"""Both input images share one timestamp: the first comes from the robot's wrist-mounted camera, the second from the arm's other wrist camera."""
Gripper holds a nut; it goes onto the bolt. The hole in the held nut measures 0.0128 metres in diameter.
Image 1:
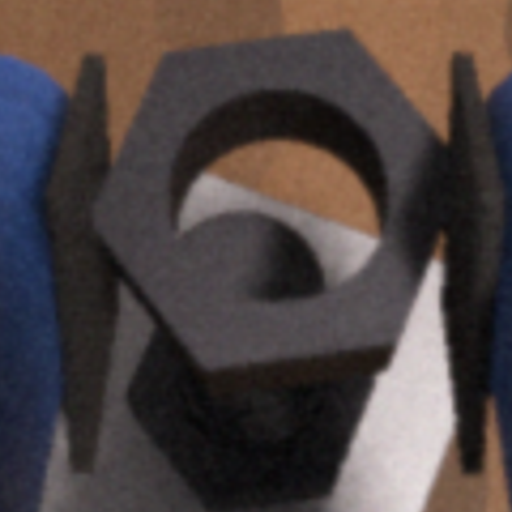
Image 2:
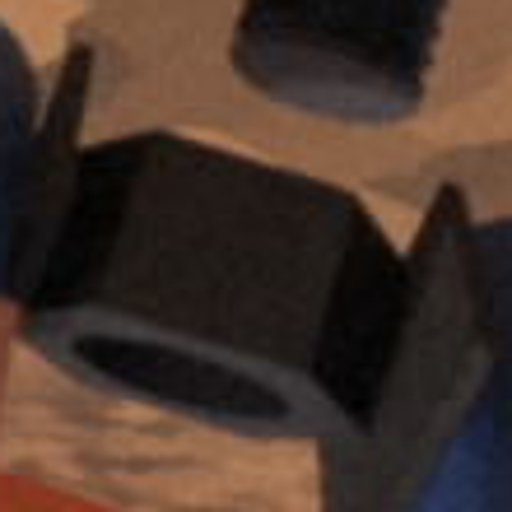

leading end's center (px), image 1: [278, 237]
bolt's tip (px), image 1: [241, 289]
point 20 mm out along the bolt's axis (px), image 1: [230, 199]
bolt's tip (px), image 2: [321, 84]
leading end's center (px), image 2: [232, 211]
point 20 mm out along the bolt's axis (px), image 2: [224, 414]
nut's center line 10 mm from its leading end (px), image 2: [182, 376]
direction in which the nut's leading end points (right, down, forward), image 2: [0.28, -0.91, 0.30]
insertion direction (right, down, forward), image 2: [0.28, -0.92, 0.26]
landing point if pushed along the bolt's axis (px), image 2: [274, 74]
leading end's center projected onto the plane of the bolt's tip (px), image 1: [279, 273]
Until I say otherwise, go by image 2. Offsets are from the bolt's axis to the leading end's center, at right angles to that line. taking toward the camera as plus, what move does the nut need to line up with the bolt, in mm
+0.6 mm
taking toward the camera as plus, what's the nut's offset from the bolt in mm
-0.6 mm
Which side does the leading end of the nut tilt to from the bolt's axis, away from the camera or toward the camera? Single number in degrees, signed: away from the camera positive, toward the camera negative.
2
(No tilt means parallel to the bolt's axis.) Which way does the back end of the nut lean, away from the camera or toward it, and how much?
Toward the camera, 2 degrees.
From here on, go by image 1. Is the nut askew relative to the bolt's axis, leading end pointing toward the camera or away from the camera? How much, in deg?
away, 2°
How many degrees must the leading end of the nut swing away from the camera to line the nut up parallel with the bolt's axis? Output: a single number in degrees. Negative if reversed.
-2
